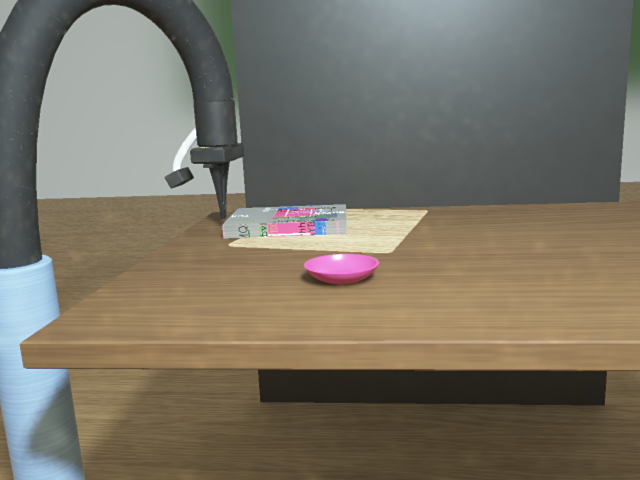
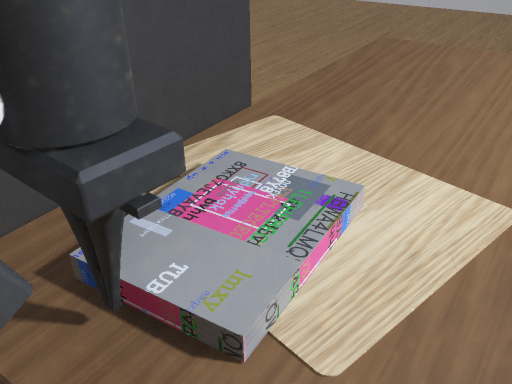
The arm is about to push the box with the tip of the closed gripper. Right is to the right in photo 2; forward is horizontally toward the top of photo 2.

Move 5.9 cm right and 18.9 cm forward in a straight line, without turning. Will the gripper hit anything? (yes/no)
yes
